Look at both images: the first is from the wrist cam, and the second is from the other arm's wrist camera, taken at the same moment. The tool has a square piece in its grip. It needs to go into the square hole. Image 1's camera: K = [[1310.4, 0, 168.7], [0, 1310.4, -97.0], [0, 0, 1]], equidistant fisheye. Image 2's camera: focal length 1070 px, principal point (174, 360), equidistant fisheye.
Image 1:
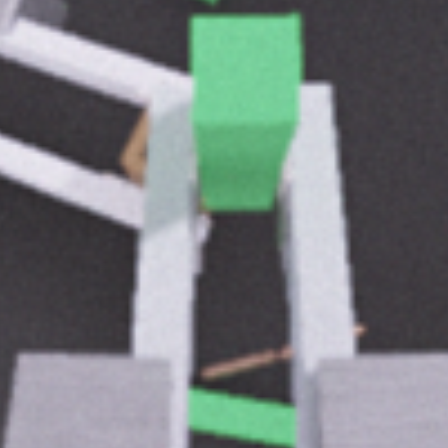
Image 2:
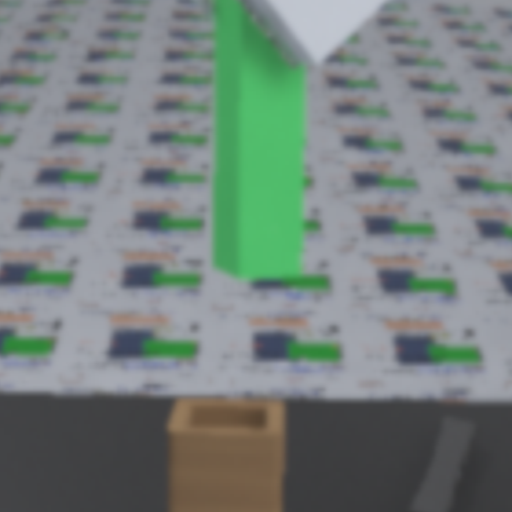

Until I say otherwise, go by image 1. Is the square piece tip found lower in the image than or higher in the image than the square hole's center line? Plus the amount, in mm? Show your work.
Tip at (237, 176), square hole at (182, 141)
Gap along the axis ≈ 19.9 mm
Pushed straight in, it lands at (234, 189)
Its miss has a component of 47.8 px down in the image
Scale that way ≈ 5.53 px/mm
Offset = 47.8 / 5.53 = 8.6 mm
So: Lower, 8.6 mm
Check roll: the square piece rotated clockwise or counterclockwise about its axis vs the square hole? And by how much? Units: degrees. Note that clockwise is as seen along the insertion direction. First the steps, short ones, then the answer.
Across its tip, its midline runs from (204, 176) to (269, 176)
Matched to the square hole, that would run from (208, 162) to (266, 190)
So it's rolled about 26° counterclockwise
So: Counterclockwise, 26°
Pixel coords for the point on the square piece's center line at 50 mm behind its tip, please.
(241, 128)
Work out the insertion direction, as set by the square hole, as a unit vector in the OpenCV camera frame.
[0.03, 0.32, 0.95]
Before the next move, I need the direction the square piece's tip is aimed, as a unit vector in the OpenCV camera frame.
[0.04, 0.32, 0.95]
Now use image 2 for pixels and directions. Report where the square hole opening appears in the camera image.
(228, 415)
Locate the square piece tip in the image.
(256, 271)
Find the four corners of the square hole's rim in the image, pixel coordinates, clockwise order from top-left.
(192, 403), (266, 404), (265, 428), (186, 426)
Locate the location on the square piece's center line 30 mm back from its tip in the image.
(258, 79)
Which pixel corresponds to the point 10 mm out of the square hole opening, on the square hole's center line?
(228, 350)
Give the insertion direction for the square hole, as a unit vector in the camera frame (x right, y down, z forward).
[0.00, 0.97, 0.25]
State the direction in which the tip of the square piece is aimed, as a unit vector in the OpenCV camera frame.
[0.00, 0.96, 0.27]
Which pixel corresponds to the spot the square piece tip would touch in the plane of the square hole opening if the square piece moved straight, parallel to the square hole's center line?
(254, 393)
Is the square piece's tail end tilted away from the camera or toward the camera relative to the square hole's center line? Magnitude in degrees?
Toward, 1°
